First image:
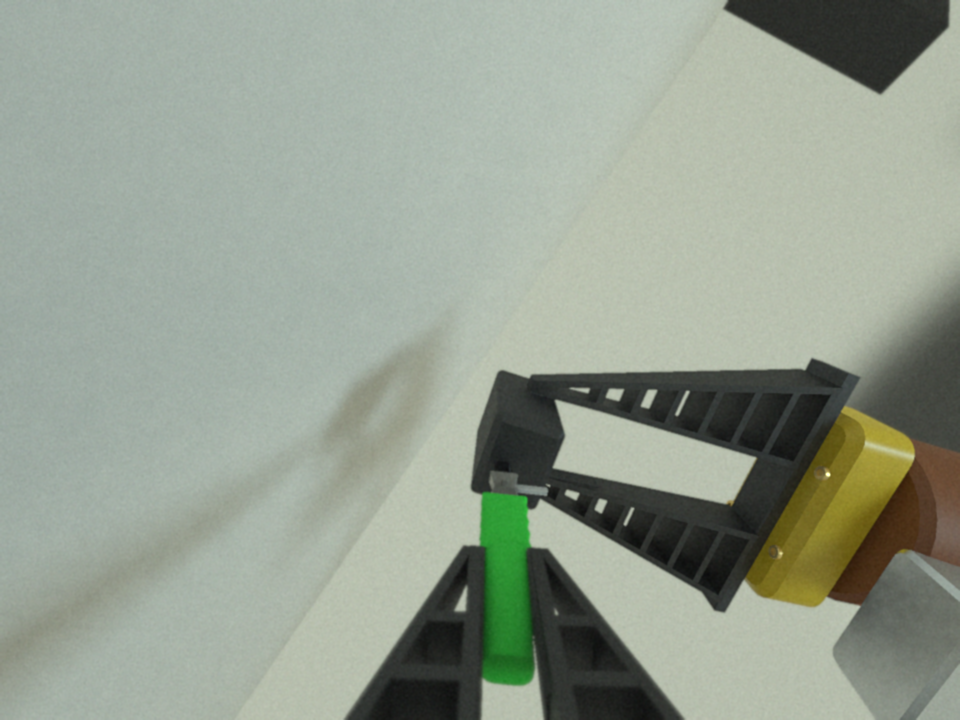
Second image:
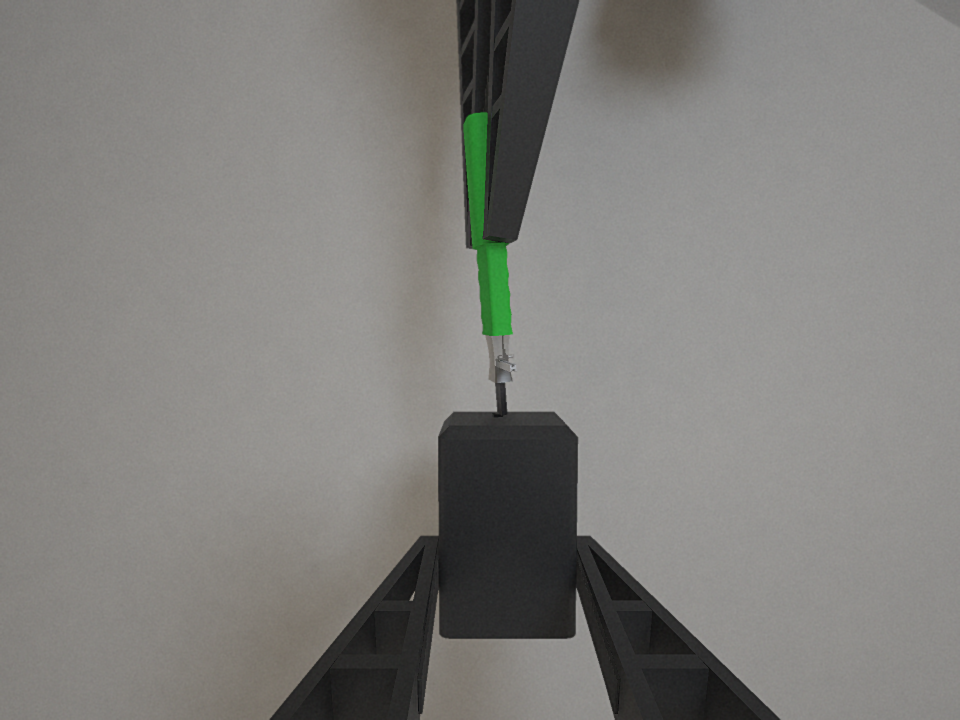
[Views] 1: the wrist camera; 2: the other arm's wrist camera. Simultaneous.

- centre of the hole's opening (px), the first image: (504,467)
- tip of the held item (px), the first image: (502,463)
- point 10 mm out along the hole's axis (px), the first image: (504,485)
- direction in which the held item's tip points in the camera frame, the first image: [0.03, -0.36, 0.93]
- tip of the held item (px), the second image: (502,413)
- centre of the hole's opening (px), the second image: (497,415)
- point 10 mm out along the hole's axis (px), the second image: (497,370)
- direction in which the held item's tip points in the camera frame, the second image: [0.08, 0.99, 0.10]
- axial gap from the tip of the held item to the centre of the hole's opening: 0.0002 m
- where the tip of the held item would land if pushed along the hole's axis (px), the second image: (502,414)
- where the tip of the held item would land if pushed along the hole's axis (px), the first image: (502,462)
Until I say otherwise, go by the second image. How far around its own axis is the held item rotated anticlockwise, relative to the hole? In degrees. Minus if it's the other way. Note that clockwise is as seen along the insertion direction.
12
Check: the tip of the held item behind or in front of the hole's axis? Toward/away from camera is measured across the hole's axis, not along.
behind
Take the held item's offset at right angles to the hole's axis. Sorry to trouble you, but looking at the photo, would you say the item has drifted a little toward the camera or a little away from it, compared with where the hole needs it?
away
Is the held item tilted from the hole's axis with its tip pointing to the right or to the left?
right
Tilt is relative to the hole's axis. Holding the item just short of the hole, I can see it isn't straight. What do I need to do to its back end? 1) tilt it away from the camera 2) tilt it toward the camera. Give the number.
1
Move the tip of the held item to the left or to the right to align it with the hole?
left
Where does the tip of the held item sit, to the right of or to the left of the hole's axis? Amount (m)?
right, 0.0011 m
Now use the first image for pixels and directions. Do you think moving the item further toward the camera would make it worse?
Yes
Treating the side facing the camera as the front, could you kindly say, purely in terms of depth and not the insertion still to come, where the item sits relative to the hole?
In front of it
